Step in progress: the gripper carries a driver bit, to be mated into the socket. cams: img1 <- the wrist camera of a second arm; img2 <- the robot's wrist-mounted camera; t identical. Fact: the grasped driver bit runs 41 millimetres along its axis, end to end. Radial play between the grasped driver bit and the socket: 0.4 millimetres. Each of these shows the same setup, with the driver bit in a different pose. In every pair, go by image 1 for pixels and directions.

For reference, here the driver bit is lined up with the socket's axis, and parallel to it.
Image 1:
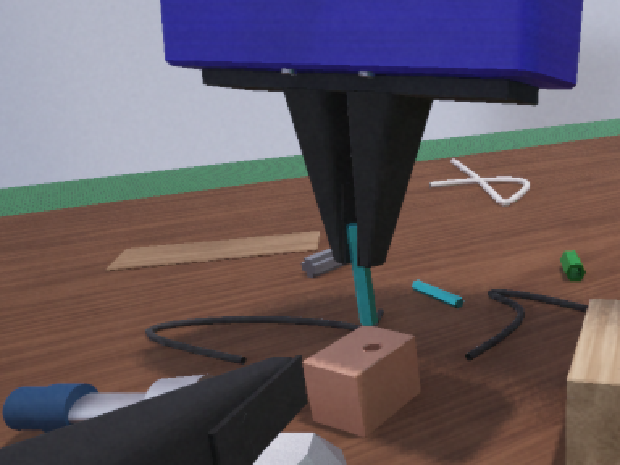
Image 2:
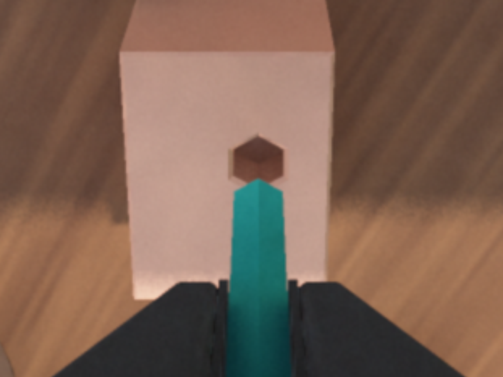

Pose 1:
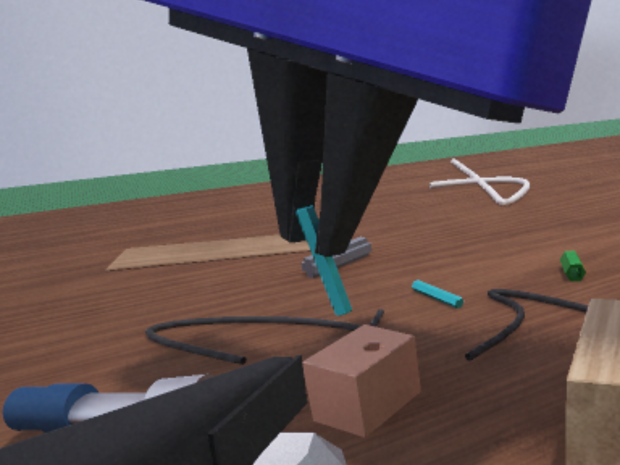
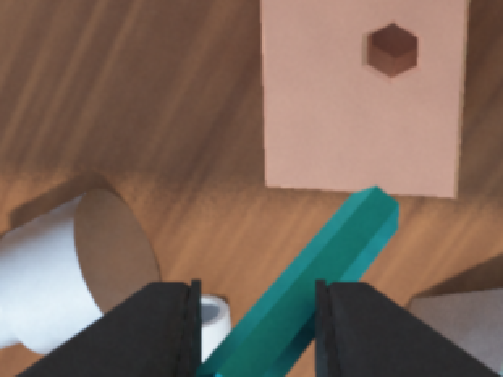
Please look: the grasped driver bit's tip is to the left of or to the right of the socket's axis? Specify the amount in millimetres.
left, 8.6 mm
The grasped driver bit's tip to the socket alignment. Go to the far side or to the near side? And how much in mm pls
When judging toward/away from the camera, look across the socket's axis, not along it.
far side, 9.1 mm

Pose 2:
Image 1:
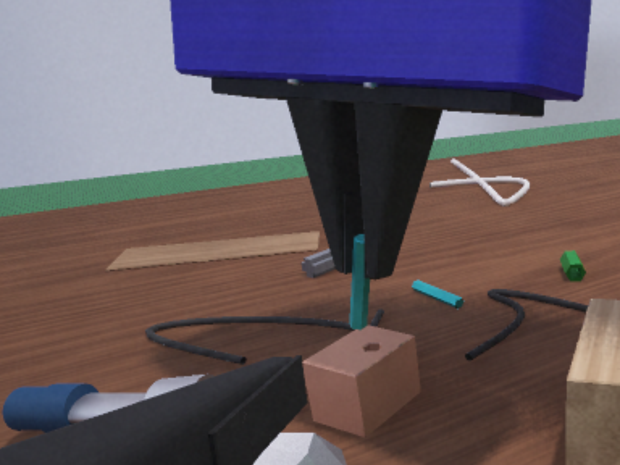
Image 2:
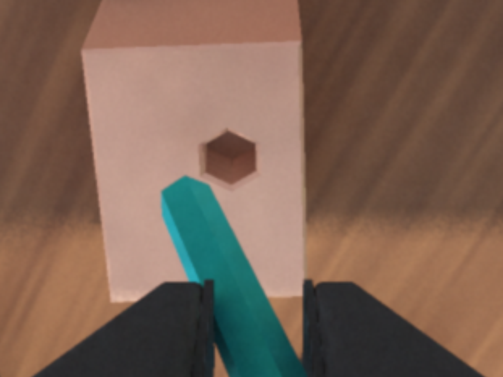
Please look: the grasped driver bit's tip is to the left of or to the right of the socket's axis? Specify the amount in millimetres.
left, 4.4 mm
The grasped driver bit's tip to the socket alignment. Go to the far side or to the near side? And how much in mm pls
near side, 3.2 mm

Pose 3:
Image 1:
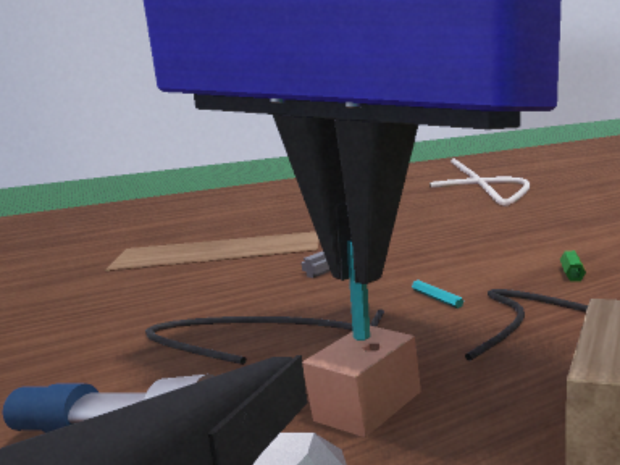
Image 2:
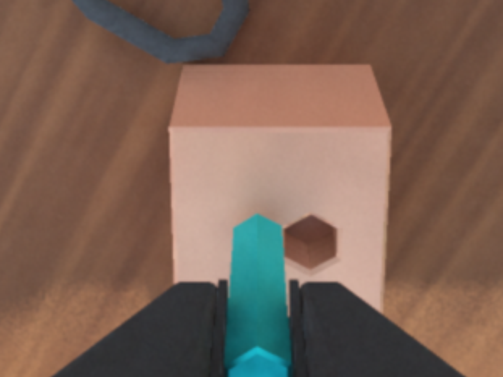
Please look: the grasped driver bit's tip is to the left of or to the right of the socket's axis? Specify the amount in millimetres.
left, 3.7 mm
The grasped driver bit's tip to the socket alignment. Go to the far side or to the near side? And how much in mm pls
near side, 5.8 mm

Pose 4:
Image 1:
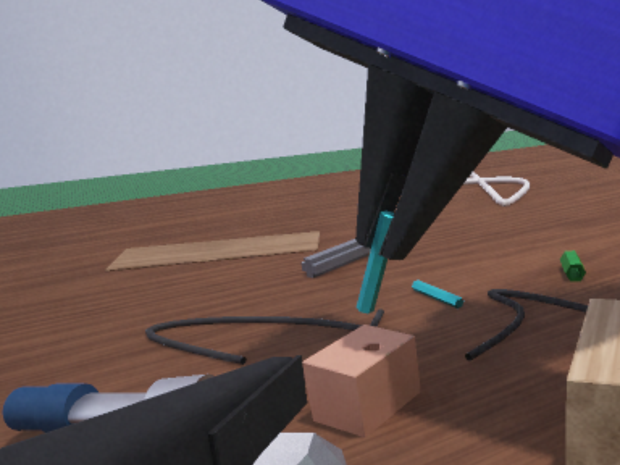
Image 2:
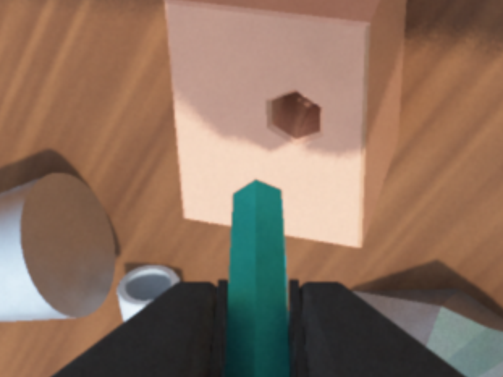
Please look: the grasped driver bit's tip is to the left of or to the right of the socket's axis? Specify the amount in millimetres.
left, 1.0 mm
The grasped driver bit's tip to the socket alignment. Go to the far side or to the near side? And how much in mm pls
far side, 0.9 mm

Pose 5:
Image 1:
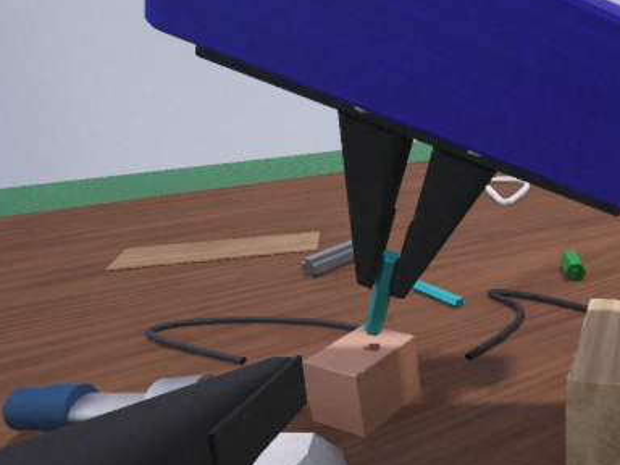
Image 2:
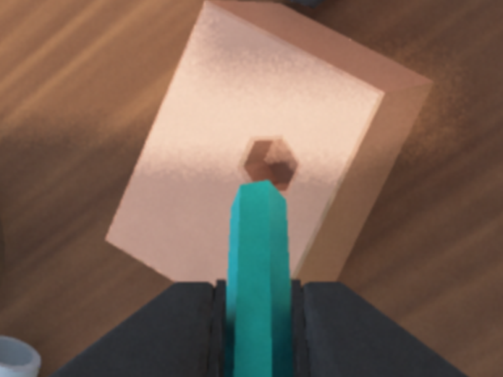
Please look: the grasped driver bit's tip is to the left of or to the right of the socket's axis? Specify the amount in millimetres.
right, 1.0 mm
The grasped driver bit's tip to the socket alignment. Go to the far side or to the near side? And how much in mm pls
far side, 3.8 mm
